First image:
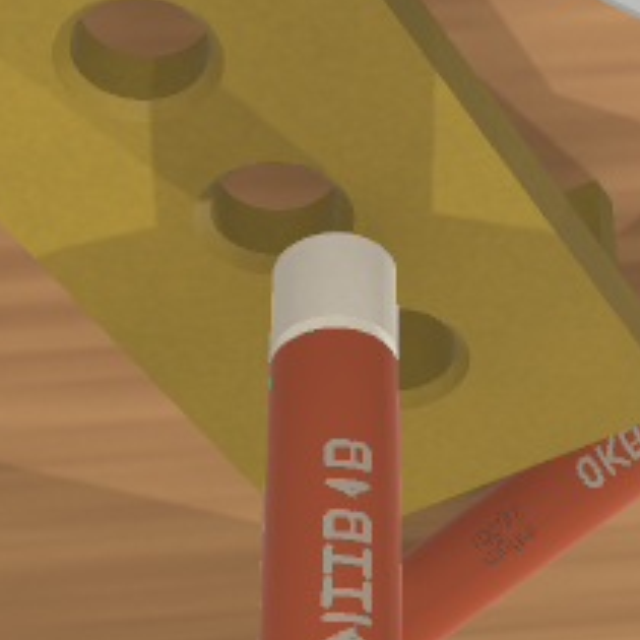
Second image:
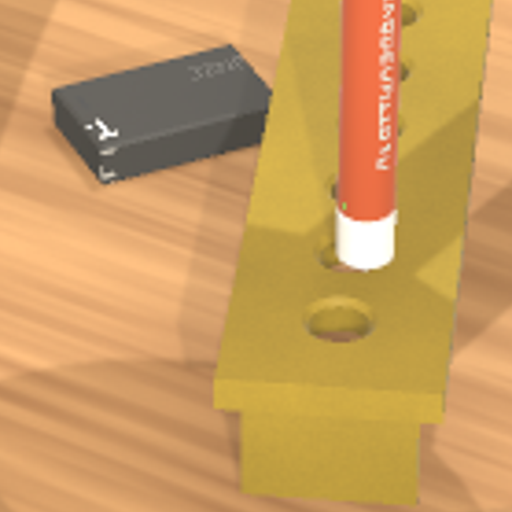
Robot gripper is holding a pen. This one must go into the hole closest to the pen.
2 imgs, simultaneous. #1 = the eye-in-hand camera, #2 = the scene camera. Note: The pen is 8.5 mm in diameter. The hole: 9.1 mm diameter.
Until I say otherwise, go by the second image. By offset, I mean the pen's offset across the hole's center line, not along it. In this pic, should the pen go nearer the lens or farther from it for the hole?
Farther
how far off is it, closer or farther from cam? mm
closer, 4.3 mm
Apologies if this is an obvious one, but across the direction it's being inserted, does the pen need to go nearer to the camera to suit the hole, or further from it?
further
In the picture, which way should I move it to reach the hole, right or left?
left
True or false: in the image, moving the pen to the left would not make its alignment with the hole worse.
True
